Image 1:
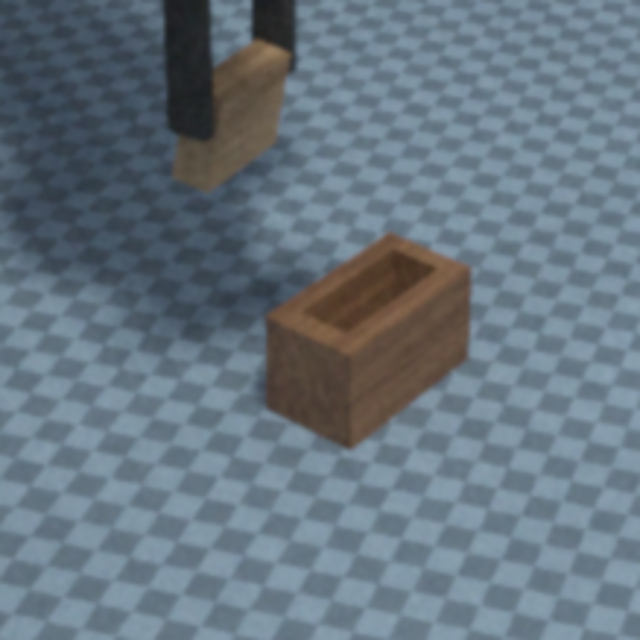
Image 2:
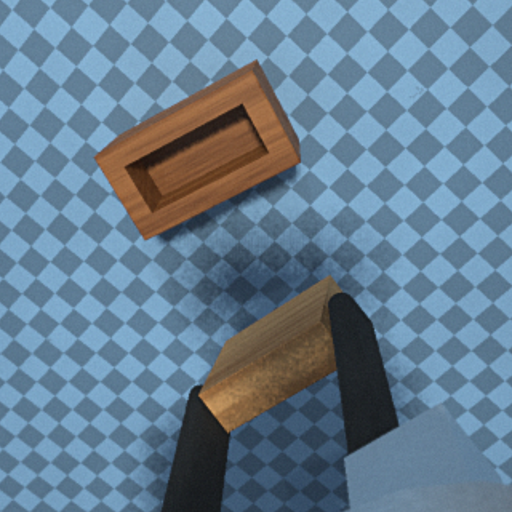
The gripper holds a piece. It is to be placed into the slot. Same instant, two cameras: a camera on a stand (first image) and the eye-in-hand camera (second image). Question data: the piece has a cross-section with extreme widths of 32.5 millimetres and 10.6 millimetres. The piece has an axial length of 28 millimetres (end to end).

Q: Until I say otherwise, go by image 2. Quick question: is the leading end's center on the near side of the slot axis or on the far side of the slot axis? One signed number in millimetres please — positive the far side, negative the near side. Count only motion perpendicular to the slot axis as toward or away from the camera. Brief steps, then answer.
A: Image 2: leading end at (289, 325), slot at (195, 160)
Image 1: leading end at (224, 160), slot at (371, 290)
Let g be the gap along the axis, d the offset away from image 2's camera, and s the offset to the right in image 2
s ≈ 31.6 mm
In image 2 it looks 25.1 mm out along the axis: 0.28 g + 0.91 d - 0.31 s = 25.1
In image 1 it looks 33.4 mm out along the axis: 0.82 g + 0.55 d - 0.13 s = 33.4
Solving: g = 25.2 mm, d = 30.6 mm
Answer: 30.6
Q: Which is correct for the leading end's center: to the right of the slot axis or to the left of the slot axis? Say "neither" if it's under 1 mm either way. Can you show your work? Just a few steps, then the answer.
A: Leading end at (289, 325), slot at (195, 160)
Gap along the axis ≈ 24.9 mm
Pushed straight in, it lands at (288, 282)
Its miss has a component of 113.7 px right
Scale that way ≈ 3.6 px/mm
Offset = 113.7 / 3.6 = 31.6 mm
Answer: right
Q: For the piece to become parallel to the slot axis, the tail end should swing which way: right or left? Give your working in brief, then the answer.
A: Leading end at (289, 325)
20 mm back along its center line: (277, 362)
If it were straight, that would be at (289, 368)
The difference has a component of 13.3 px left
At about 4.56 px/mm, that's 13.3 / 4.56 = 2.9 mm
Its tail end leans asin(2.9 / 20) = 8° that way, so its leading end points right
Answer: right
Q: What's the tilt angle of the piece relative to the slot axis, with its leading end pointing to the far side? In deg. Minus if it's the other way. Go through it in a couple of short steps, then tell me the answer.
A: Leading end at (289, 325)
20 mm back along its center line: (277, 362)
If it were straight, that would be at (289, 368)
The difference has a component of 3.4 px to the near side
At about 3.99 px/mm, that's 3.4 / 3.99 = 0.9 mm
Its tail end leans asin(0.9 / 20) = 3° that way, so its leading end points to the far side
Answer: 3
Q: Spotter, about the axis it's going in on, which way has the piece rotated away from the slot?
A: Counterclockwise
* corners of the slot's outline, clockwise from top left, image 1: (300, 312), (393, 248), (438, 268), (347, 334)
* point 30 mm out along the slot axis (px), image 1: (371, 191)
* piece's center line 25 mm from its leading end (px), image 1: (237, 77)
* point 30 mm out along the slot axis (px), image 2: (178, 192)
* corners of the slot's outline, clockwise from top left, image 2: (123, 166), (242, 103), (269, 153), (152, 213)
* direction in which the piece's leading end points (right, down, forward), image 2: [0.22, -0.24, 0.95]
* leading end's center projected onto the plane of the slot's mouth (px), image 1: (227, 241)
